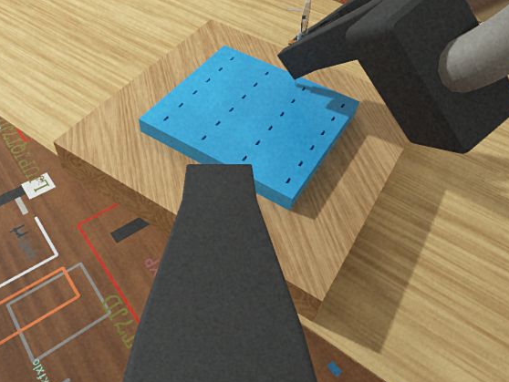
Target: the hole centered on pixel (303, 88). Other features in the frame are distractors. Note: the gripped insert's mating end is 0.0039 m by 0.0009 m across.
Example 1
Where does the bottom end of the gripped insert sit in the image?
(295, 83)

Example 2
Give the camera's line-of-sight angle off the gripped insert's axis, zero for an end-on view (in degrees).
46

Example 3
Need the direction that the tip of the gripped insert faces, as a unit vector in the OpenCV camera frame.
[0.01, 0.60, 0.80]

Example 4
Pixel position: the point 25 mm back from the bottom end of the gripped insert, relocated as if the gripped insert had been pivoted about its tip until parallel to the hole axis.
(302, 50)

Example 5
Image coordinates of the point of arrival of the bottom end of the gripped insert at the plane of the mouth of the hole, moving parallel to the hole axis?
(295, 84)

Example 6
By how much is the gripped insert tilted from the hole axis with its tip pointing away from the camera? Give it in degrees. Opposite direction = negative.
5

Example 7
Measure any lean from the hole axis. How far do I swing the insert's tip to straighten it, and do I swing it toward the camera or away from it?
5°, toward the camera

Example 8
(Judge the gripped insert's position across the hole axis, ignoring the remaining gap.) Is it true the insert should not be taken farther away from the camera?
Yes

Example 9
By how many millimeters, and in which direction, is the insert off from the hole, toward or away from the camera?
2.6 mm away from the camera

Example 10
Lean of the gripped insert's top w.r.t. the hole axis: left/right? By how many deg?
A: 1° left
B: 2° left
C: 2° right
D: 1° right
B

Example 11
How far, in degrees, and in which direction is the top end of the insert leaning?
2° to the left

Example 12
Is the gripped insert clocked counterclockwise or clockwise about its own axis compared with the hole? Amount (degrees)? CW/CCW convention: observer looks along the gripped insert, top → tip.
Hard to tell from this view: somewhere between 8° counterclockwise and 67° counterclockwise. A closer look or another angle would help.

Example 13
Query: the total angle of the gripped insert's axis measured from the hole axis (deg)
6
